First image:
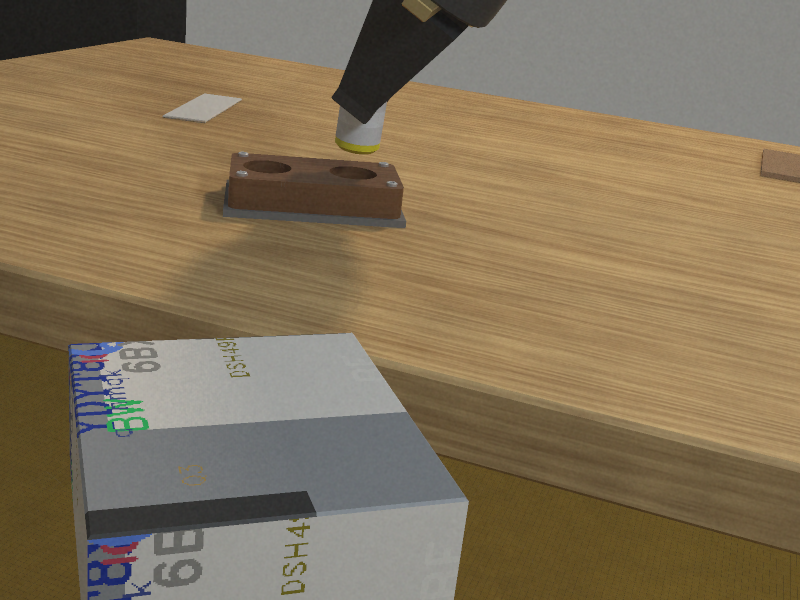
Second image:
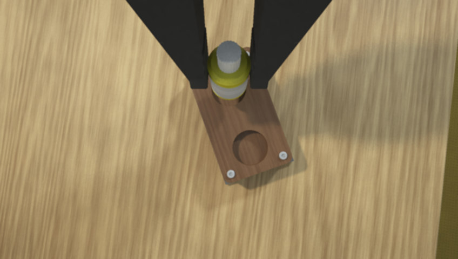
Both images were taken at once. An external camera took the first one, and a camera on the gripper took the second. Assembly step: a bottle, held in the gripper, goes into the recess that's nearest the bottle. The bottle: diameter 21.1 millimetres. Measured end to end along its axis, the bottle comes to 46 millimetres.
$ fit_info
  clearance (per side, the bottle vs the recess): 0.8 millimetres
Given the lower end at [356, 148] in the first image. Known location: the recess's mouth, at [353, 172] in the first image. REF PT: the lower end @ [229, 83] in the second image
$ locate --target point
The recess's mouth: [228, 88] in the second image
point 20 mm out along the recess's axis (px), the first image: [357, 131]
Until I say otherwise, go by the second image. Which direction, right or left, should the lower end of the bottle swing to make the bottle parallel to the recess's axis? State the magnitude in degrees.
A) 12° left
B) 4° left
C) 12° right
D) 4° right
D
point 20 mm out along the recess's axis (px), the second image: [226, 81]
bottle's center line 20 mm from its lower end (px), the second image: [229, 72]
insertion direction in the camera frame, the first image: [-0.10, 0.93, 0.37]
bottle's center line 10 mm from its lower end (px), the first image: [359, 127]
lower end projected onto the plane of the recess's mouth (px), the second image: [230, 87]
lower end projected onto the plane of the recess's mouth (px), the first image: [354, 173]
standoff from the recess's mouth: 12.3 mm
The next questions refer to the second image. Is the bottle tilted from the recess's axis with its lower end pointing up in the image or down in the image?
down
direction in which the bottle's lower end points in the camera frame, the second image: [0.00, 0.12, 0.99]
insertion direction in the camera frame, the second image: [0.06, 0.04, 1.00]
